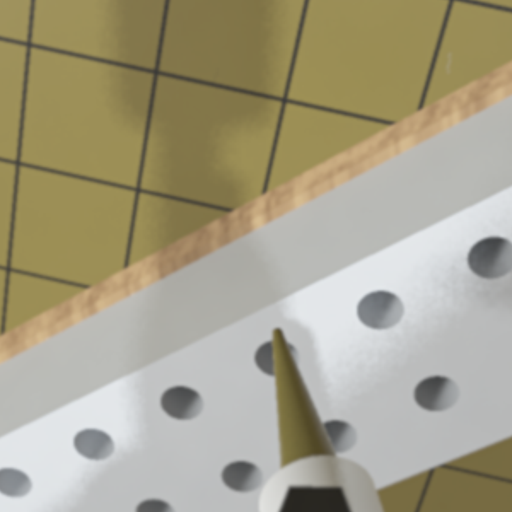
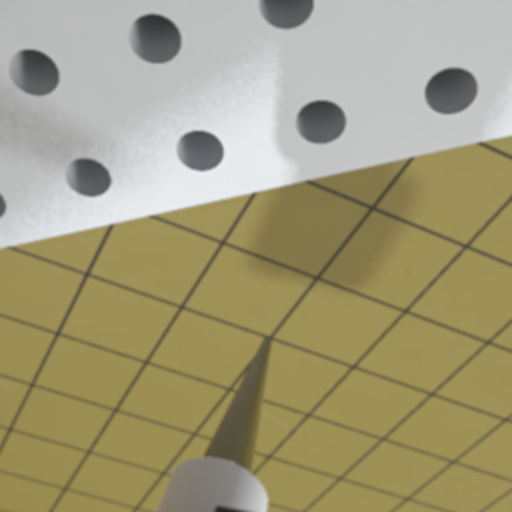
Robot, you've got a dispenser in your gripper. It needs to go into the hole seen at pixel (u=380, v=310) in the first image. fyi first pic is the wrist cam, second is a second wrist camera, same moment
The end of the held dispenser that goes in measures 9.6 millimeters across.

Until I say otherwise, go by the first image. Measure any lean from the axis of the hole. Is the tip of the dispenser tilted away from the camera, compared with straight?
No
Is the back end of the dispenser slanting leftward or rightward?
It slants rightward.
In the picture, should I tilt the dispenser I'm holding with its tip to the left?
No
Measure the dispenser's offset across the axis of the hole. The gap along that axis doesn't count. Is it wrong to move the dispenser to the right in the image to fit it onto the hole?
No
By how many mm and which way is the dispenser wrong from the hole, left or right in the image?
19.5 mm left
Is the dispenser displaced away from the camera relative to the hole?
No
